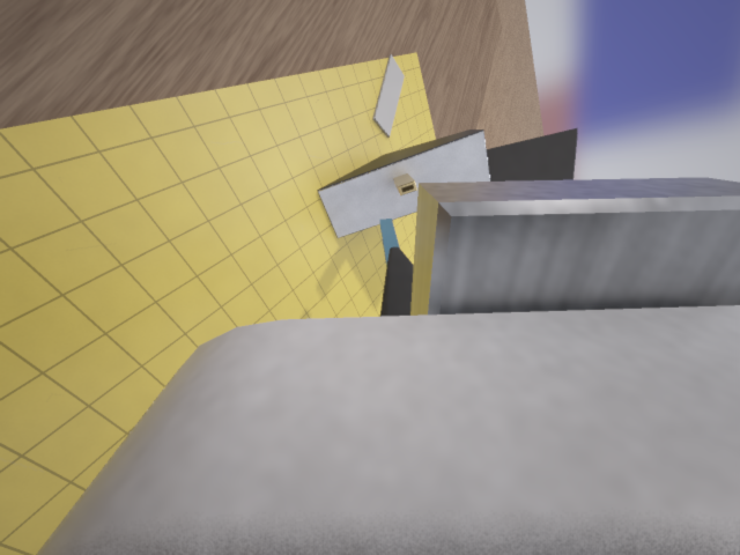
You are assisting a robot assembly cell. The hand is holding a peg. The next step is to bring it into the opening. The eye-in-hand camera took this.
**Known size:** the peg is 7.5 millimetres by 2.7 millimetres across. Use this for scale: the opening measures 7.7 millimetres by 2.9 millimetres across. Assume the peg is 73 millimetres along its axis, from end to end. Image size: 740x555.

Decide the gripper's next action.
Swing the peg's tail end 2° toward the top of the picture, pivoting on its tip. Twist it 18° counterclockwise, as seen from its tail end. Move the peg 14 mm right and 18 mm toward the top of the picture. Then guide it straight in.

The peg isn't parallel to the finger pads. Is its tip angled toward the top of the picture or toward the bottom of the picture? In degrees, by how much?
2° up

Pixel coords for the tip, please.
[385, 220]

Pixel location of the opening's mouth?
[407, 188]

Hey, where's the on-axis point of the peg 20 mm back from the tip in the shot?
[388, 232]

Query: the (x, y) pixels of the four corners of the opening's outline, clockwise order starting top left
[401, 188], [413, 184], [414, 188], [402, 192]

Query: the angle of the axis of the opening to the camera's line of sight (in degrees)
14

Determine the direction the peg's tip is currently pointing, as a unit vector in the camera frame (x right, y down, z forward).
[-0.03, -0.50, 0.86]

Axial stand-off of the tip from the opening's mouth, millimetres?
Can't tell exactly when looking along the axis: about 2 to 21 mm. A side view would help.

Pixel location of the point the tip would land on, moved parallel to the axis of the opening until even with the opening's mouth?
[384, 216]

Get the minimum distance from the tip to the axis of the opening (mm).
23
